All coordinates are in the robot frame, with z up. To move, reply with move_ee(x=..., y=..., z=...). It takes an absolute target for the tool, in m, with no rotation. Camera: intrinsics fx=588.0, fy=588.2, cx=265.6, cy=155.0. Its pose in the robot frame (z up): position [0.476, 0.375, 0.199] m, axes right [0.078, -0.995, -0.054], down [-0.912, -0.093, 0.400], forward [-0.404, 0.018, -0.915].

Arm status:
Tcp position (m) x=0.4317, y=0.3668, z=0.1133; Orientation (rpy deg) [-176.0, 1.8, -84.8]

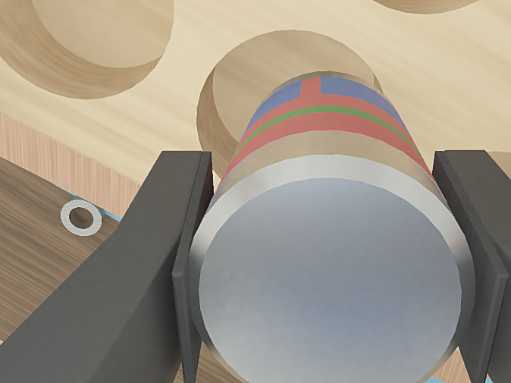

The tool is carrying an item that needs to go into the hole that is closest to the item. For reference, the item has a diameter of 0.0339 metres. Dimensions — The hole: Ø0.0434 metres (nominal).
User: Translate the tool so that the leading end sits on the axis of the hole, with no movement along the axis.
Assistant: move_ee(x=0.4330, y=0.3743, z=0.1133)
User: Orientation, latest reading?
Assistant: [-176.0, 1.8, -84.8]
